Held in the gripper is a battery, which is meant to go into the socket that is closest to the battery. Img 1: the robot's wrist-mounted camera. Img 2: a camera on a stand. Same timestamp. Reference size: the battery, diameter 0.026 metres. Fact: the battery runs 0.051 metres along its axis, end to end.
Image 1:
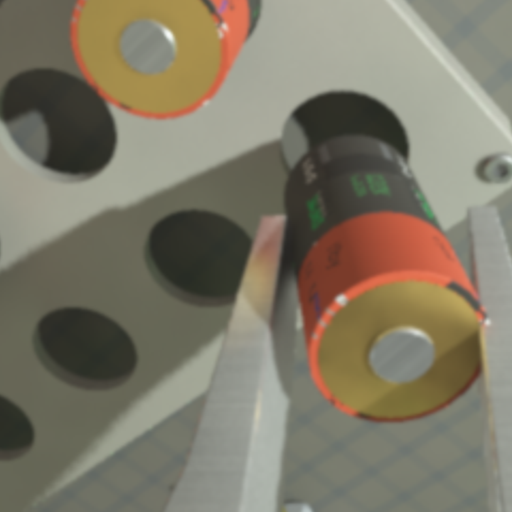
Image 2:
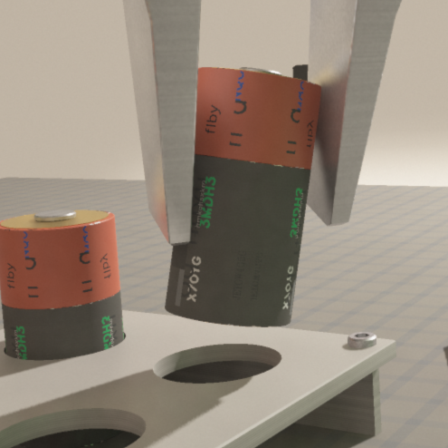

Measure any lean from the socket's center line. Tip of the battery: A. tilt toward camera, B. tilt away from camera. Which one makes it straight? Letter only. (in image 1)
A
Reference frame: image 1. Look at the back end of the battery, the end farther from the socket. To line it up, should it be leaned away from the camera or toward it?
Away
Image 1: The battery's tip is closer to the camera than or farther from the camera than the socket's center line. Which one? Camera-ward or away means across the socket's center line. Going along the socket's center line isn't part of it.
farther
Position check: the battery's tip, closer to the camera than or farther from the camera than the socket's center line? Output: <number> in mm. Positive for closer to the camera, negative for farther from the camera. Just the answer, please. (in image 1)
-4.1
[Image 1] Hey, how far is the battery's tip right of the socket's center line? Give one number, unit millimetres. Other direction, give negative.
2.4
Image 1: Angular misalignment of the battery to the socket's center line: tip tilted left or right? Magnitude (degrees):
11° left
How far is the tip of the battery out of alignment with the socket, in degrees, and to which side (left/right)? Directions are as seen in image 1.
11 degrees, left
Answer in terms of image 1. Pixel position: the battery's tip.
(349, 195)
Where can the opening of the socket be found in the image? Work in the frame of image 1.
(343, 151)
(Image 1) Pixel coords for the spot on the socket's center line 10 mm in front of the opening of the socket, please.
(340, 174)
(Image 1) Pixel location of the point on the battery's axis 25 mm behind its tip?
(370, 260)
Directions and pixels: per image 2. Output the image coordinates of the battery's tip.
(228, 316)
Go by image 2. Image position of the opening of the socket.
(218, 362)
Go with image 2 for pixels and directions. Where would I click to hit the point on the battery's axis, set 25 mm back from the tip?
(244, 196)
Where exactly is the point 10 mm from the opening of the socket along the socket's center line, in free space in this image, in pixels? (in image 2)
(215, 316)
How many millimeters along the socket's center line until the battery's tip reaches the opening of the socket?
10.8 mm
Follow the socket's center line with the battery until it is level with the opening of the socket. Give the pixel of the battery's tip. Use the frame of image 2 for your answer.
(231, 366)
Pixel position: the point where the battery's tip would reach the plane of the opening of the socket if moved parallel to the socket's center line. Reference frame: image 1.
(352, 169)
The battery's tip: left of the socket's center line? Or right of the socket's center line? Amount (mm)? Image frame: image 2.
2.6 mm right
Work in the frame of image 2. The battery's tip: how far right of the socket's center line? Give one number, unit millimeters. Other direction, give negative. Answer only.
2.6
